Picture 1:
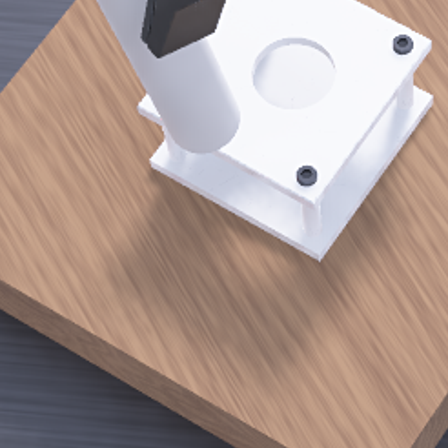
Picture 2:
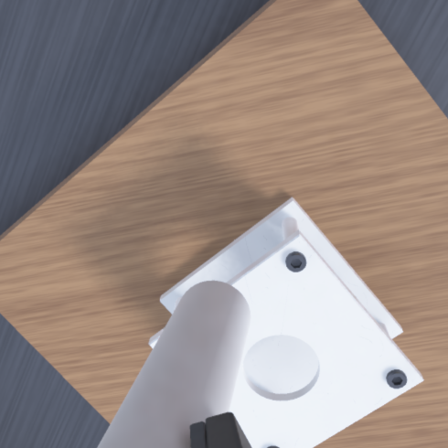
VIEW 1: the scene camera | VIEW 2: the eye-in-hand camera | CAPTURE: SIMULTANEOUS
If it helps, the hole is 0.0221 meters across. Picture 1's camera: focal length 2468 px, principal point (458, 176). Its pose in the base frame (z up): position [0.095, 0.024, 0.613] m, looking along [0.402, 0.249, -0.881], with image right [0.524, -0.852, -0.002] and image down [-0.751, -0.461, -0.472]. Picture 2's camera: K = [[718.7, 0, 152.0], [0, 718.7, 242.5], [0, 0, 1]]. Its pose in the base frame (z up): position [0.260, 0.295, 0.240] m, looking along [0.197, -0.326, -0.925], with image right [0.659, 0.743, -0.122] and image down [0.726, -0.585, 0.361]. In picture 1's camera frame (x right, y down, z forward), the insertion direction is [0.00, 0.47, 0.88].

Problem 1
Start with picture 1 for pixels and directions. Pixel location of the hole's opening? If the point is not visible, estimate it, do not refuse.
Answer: (293, 73)

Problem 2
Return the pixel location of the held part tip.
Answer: (205, 121)

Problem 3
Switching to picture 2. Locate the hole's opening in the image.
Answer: (281, 368)

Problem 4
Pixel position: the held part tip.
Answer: (214, 313)

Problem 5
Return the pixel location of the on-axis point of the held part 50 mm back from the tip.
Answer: (179, 401)

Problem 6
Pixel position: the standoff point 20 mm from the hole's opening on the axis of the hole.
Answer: (284, 408)

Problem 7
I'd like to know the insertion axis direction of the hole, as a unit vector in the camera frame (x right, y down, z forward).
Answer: [0.12, -0.36, 0.92]

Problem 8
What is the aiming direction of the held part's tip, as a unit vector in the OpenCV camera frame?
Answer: [0.21, -0.23, 0.95]

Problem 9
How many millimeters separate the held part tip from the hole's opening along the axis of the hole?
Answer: 20 mm

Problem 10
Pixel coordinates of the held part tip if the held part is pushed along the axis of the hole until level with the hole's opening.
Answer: (217, 280)

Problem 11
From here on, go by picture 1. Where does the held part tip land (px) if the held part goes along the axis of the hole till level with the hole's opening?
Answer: (212, 160)

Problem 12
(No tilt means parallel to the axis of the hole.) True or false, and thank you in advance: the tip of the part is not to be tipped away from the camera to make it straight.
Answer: True

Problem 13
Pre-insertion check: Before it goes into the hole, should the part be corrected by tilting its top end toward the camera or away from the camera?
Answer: Its top end should be tilted 6° away from the camera.

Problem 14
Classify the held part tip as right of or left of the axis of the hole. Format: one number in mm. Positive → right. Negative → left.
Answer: -24

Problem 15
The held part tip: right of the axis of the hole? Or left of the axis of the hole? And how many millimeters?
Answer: Left, 24 mm

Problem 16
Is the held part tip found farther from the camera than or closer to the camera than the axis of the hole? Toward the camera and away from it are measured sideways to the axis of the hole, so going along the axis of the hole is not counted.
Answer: Closer

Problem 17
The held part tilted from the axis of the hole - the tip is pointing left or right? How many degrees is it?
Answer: Right, 7 degrees
